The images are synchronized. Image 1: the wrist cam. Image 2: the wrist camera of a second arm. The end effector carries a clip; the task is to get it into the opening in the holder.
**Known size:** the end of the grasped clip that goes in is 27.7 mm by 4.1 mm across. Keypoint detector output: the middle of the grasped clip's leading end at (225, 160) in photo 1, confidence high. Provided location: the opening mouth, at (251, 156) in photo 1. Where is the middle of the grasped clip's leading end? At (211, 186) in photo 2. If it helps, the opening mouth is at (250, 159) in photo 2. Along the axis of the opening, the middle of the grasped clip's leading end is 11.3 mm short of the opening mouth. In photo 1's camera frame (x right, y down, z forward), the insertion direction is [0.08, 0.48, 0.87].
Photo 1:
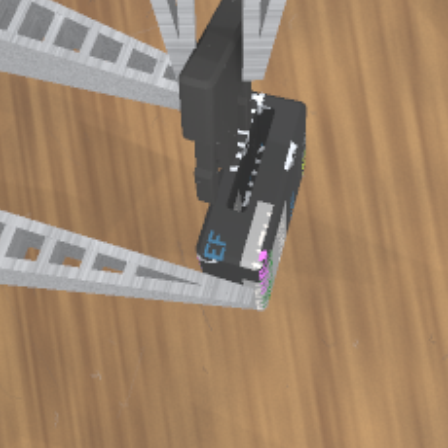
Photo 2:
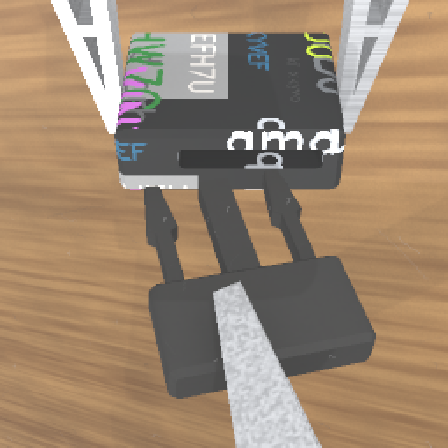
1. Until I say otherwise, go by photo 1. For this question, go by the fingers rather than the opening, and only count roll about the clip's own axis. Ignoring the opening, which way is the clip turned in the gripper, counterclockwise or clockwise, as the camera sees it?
It's turned clockwise in the gripper.
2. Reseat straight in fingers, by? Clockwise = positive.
-21°
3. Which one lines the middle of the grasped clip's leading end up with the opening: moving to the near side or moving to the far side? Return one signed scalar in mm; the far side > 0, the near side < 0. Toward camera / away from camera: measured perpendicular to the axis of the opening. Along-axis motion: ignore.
+5
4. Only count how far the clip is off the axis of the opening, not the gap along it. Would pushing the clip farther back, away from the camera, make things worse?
No
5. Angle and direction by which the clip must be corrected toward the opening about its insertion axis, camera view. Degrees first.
3° counterclockwise
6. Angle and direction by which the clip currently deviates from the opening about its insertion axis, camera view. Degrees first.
3° clockwise
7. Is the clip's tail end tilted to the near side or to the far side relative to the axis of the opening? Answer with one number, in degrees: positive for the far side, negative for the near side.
+14
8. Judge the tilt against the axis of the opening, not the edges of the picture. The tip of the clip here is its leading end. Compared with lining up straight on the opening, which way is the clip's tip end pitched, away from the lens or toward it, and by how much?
Toward the lens, 14°
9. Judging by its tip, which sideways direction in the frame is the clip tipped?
Left
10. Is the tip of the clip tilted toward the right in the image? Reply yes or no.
no
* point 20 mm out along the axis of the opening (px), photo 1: (247, 117)
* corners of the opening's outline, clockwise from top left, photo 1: (257, 104), (276, 108), (245, 212), (225, 207)
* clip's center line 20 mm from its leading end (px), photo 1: (224, 99)
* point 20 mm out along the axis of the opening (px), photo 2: (253, 235)
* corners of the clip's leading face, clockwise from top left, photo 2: (143, 187), (277, 168), (275, 185), (144, 203)
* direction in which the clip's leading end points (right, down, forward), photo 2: [-0.25, -0.64, 0.72]
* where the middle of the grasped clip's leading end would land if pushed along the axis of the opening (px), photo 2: (212, 145)
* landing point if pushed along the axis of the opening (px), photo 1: (228, 180)
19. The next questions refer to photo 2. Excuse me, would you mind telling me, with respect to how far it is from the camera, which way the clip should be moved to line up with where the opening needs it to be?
Farther from the camera
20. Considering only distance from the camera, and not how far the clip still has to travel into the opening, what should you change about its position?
Move it farther from the camera
